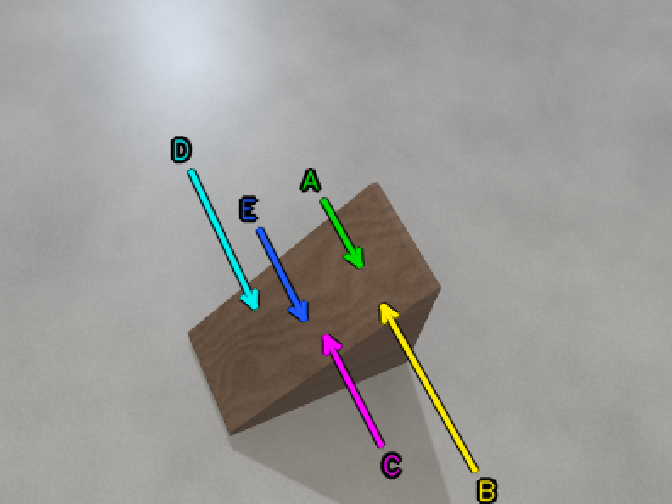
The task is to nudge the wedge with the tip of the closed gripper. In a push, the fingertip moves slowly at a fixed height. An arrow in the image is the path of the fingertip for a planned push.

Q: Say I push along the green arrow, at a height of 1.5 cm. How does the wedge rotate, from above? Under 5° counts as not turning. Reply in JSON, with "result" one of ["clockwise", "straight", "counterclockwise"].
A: {"result": "clockwise"}
